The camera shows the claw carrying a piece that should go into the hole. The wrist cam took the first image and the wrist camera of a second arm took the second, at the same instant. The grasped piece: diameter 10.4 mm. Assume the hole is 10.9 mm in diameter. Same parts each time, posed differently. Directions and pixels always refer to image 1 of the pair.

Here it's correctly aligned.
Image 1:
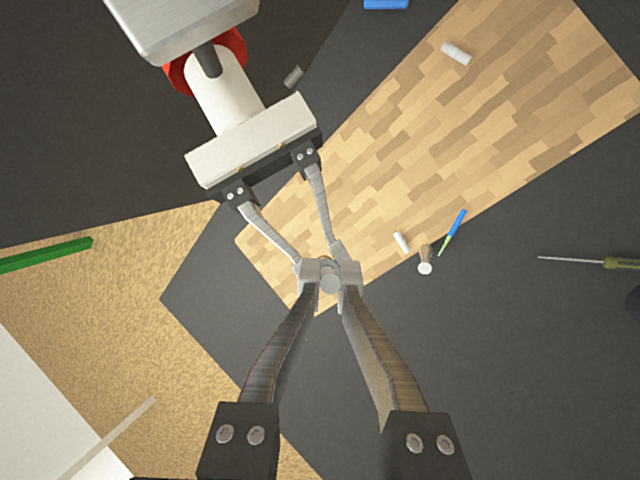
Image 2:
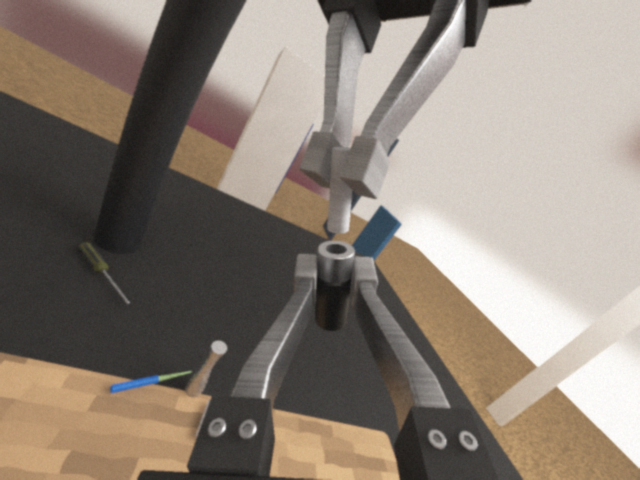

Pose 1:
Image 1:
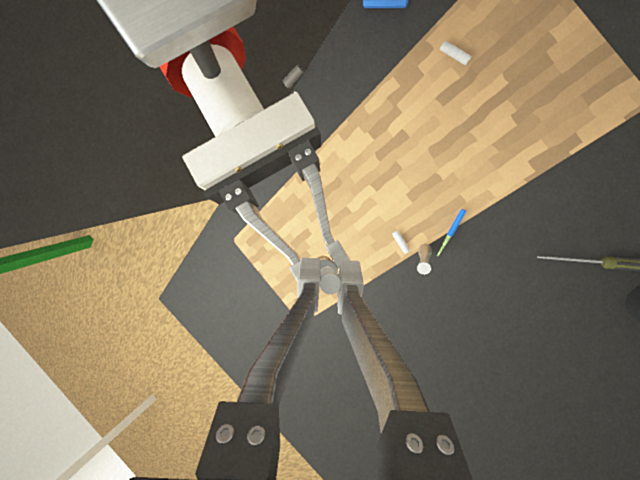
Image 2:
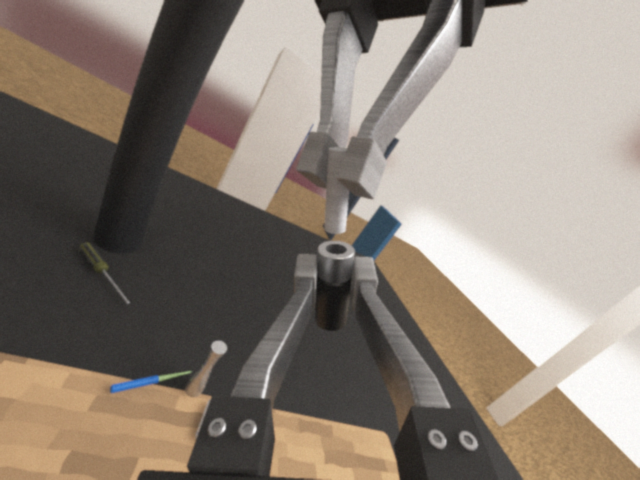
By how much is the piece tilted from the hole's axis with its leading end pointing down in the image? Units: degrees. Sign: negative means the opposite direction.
0

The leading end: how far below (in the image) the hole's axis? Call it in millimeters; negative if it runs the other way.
-1

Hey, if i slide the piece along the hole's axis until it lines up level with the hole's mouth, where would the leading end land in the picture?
(326, 272)

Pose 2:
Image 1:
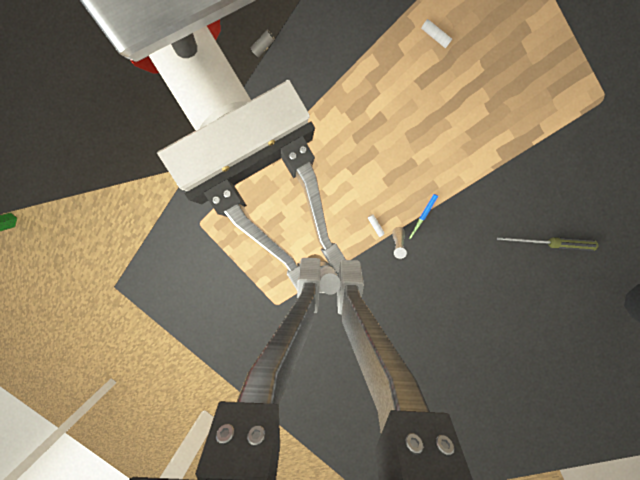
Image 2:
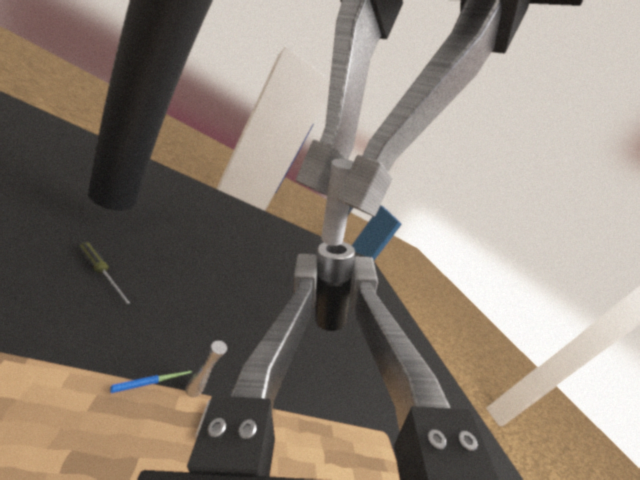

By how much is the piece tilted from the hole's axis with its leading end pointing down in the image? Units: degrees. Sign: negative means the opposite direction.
+6

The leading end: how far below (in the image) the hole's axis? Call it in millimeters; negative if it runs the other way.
-5

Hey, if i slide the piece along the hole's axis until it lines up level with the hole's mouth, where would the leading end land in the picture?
(325, 271)

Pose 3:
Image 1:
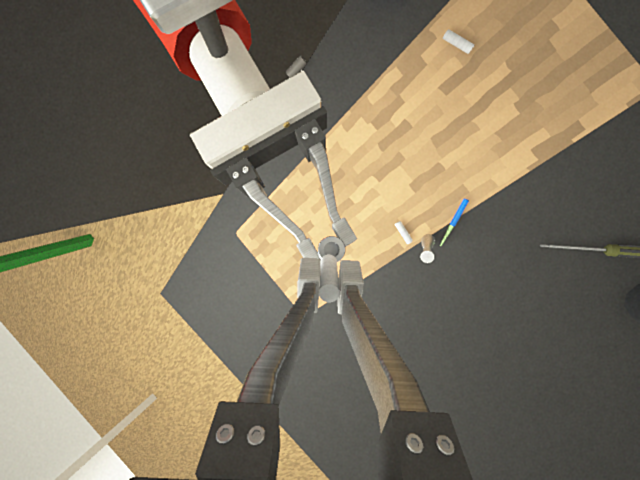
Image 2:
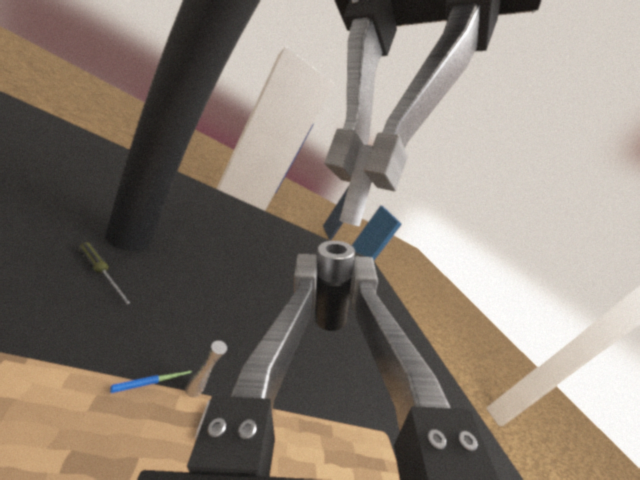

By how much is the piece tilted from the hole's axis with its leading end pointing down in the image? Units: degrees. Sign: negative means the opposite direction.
-20

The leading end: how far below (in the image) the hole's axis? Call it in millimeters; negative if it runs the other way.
+7

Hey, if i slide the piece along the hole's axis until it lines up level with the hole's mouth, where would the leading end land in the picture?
(327, 260)

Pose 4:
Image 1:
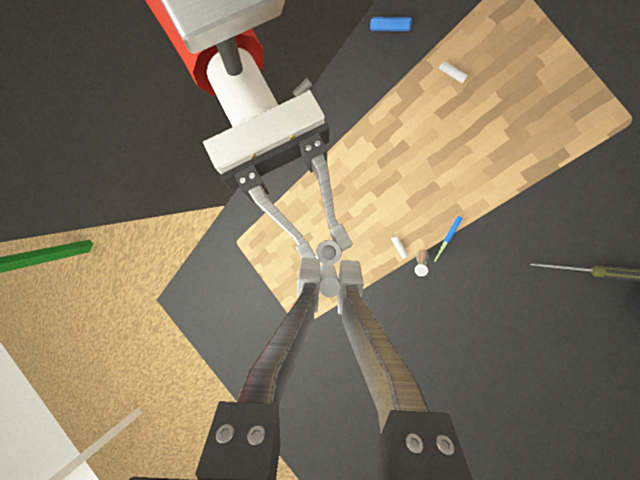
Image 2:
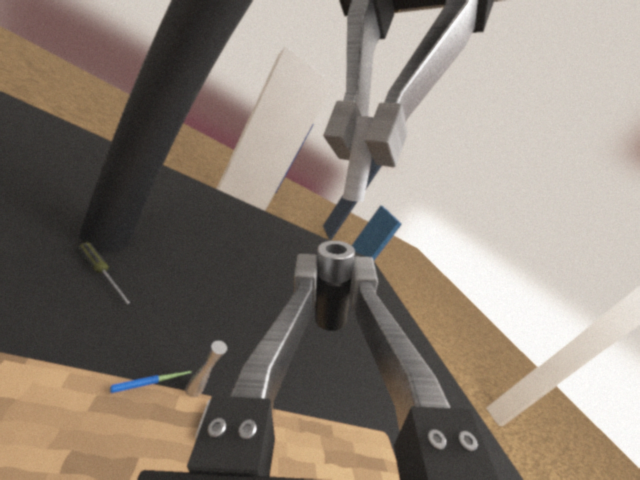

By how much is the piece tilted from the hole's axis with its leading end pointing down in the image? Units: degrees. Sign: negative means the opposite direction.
-11

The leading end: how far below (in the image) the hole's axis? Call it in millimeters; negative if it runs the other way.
+12

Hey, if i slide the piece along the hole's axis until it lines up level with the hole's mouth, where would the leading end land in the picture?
(326, 268)

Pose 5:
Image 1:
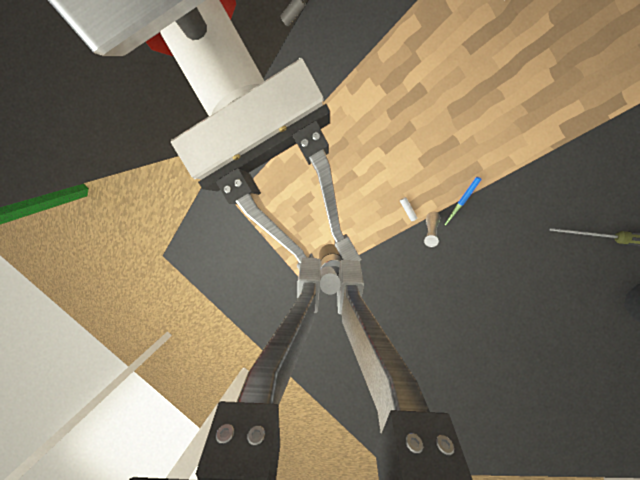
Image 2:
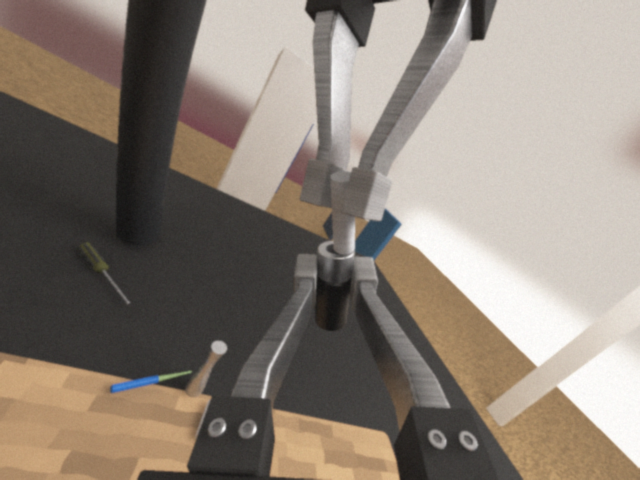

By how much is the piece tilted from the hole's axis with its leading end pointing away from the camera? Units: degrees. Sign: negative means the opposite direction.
+12

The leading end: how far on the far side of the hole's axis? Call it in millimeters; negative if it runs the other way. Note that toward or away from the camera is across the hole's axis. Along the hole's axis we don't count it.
-1

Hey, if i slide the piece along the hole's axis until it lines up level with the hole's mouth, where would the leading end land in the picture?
(327, 273)
